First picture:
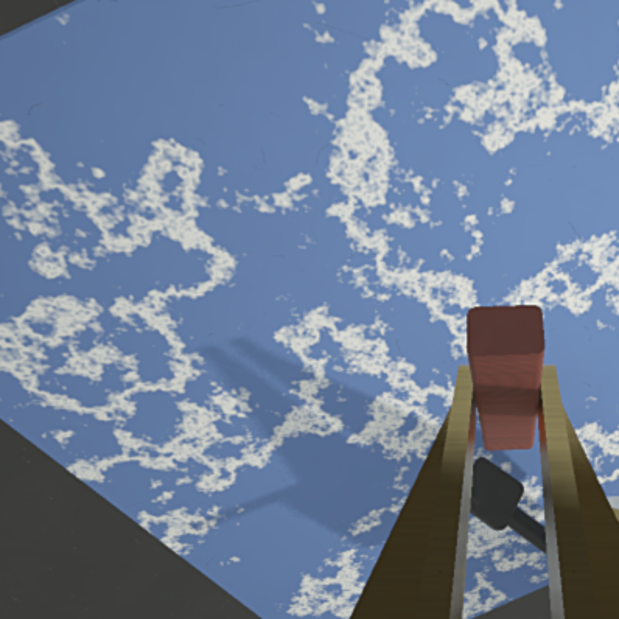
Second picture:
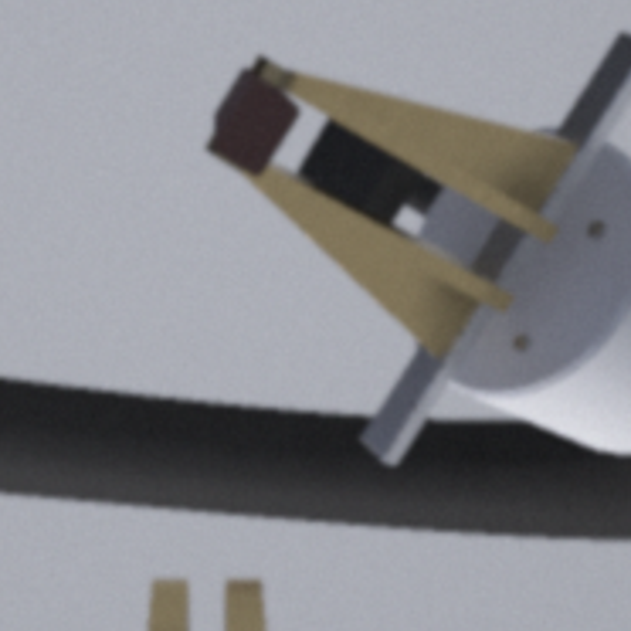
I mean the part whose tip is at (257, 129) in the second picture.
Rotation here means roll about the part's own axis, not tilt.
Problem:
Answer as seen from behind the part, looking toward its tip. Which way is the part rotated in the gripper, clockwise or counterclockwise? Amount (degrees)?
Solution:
1.9° counterclockwise
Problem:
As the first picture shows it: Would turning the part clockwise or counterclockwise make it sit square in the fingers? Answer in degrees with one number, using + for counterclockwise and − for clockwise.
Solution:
-1.9
